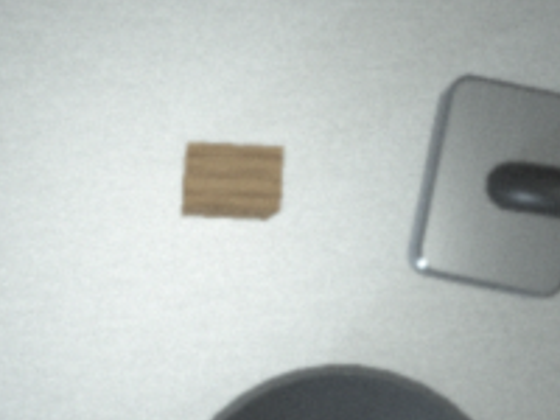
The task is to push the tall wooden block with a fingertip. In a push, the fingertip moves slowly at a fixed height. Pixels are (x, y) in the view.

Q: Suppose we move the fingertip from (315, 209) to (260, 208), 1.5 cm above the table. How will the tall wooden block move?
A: It slides, and turns clockwise by about 10° (seen from above).
